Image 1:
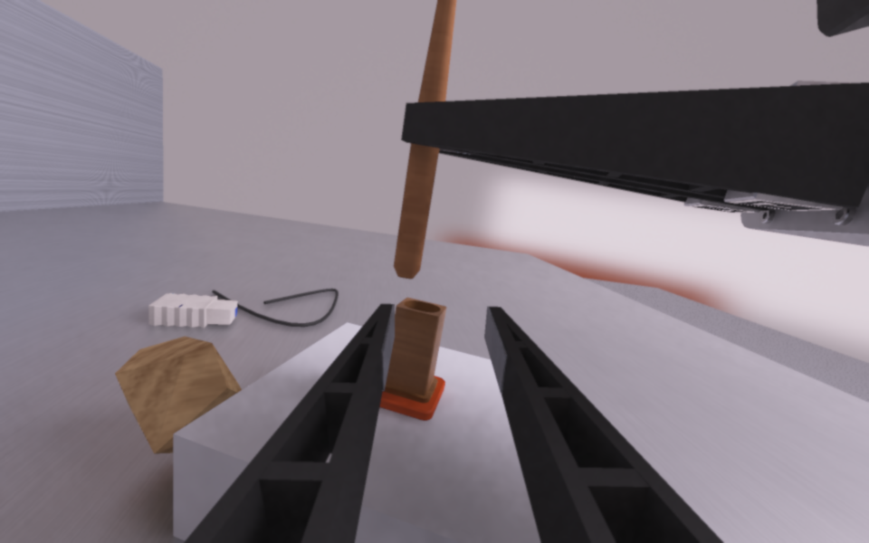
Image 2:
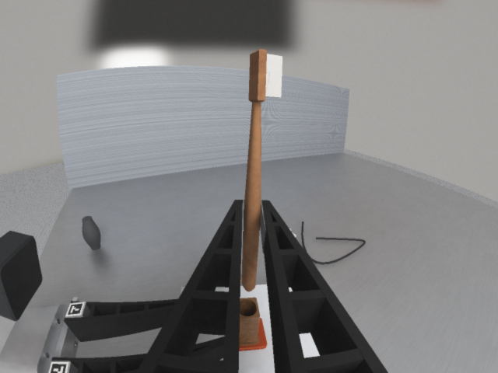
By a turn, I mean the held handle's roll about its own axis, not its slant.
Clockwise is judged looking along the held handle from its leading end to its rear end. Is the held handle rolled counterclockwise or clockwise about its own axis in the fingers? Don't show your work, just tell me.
Clockwise
